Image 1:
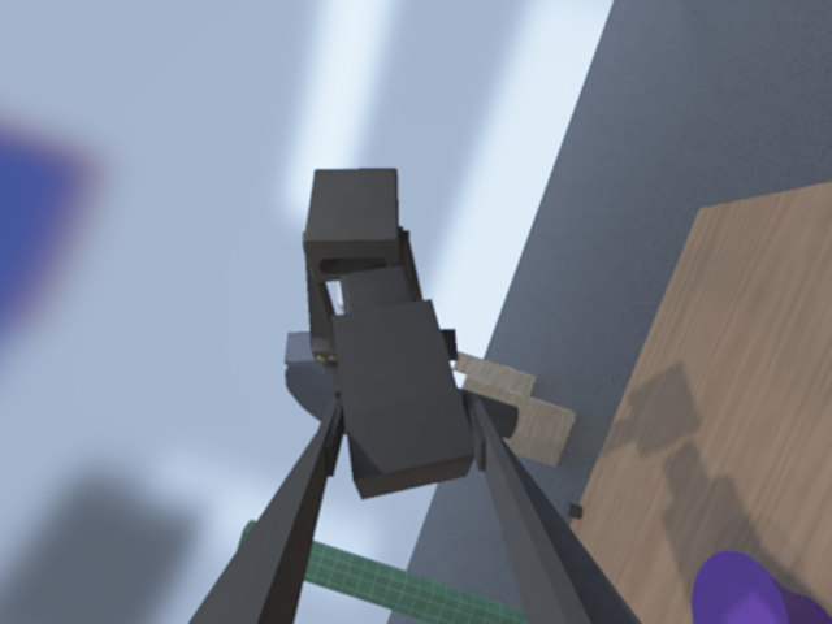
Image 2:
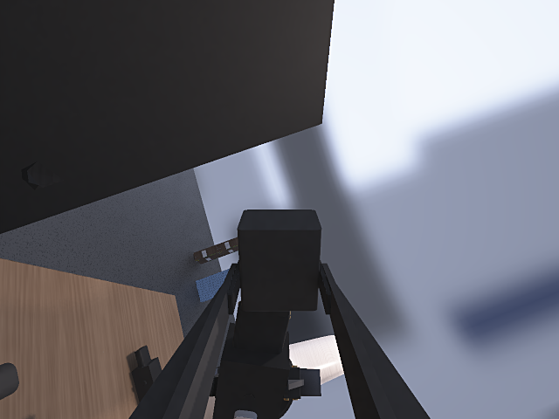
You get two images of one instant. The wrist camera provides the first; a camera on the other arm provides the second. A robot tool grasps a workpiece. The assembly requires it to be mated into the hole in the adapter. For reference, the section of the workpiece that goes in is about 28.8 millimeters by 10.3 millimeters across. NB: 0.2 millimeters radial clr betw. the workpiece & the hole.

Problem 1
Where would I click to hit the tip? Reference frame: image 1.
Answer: [373, 277]

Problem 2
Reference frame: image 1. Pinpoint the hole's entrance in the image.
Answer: [354, 267]

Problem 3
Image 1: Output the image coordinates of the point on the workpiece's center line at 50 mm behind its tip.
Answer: [395, 383]

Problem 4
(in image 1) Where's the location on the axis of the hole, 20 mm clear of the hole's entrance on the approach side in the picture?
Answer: [352, 305]

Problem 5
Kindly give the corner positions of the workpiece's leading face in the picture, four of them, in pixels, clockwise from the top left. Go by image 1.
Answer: [339, 274], [405, 264], [405, 279], [342, 289]

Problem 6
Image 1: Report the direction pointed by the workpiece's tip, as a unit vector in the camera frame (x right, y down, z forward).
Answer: [-0.21, -0.81, 0.55]

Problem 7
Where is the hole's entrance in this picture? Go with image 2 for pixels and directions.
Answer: [280, 298]

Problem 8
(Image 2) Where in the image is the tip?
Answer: [264, 307]

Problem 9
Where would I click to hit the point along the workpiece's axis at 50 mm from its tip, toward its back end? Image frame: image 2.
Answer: [251, 375]

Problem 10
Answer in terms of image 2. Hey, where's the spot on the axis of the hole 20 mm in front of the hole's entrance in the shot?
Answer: [280, 329]

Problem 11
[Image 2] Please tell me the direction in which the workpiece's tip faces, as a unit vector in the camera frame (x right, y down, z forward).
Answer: [0.17, -0.93, -0.32]

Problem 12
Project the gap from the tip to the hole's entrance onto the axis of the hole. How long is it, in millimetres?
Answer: 6.3 mm

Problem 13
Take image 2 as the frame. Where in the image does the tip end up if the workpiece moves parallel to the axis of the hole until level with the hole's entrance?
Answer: [264, 298]

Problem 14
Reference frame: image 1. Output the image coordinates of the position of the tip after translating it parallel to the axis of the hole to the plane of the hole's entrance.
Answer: [374, 265]

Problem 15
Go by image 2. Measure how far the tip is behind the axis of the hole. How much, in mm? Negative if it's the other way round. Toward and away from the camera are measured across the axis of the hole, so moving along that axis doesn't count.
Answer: 1.0

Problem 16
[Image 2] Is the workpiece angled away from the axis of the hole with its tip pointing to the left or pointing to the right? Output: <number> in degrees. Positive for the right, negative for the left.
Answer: 10

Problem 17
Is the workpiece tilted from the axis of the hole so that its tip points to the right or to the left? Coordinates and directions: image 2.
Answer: Right

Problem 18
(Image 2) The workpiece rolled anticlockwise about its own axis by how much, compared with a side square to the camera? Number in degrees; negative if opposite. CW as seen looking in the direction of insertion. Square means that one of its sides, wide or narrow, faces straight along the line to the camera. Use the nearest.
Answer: -4

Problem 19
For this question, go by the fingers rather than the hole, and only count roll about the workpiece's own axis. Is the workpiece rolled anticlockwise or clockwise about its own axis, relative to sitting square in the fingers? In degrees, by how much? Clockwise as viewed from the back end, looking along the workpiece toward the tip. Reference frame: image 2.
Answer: 0°

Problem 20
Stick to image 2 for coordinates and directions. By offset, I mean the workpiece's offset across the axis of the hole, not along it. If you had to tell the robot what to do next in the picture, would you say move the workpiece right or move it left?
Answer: I'd say move it right.

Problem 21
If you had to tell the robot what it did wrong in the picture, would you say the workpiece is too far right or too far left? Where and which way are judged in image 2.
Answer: I'd say it's too far left.

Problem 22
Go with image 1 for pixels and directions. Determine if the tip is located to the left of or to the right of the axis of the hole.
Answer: Right

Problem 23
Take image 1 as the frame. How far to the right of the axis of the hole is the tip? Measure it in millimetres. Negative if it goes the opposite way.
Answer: 8.3
